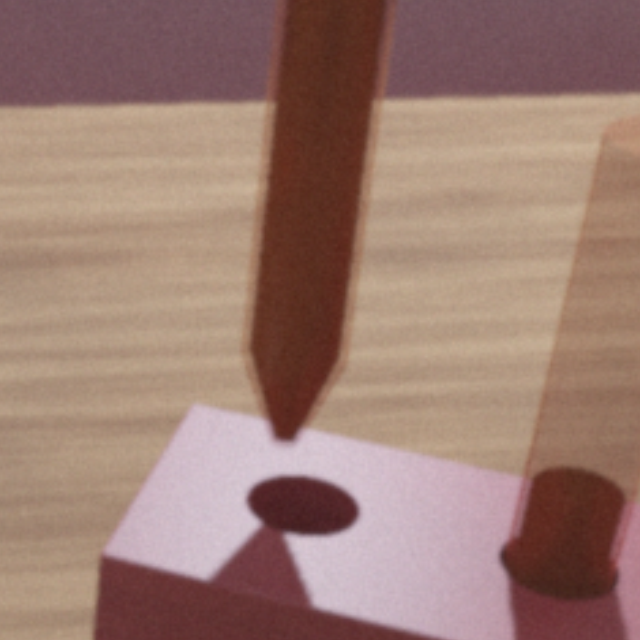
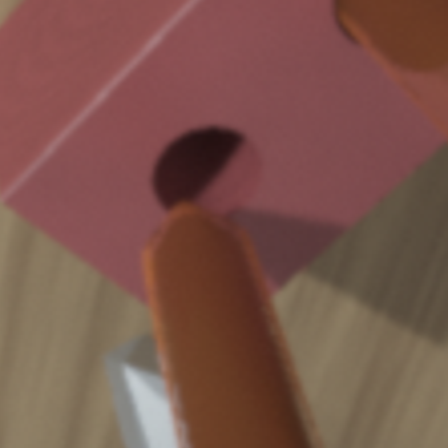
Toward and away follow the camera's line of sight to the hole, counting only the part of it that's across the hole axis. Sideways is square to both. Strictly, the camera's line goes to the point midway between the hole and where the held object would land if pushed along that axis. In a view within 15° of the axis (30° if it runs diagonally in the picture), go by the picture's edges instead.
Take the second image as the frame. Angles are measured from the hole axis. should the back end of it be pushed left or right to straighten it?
right

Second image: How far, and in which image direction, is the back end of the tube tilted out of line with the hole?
4° to the left

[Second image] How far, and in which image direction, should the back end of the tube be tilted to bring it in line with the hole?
4° to the right

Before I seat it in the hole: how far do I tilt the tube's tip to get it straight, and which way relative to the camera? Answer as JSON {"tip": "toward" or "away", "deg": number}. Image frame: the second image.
{"tip": "toward", "deg": 4}

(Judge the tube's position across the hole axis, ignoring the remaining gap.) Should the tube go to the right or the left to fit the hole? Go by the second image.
It should go to the right.

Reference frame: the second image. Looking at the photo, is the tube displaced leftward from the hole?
Yes

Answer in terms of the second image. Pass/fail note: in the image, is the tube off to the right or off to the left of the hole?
Off to the left
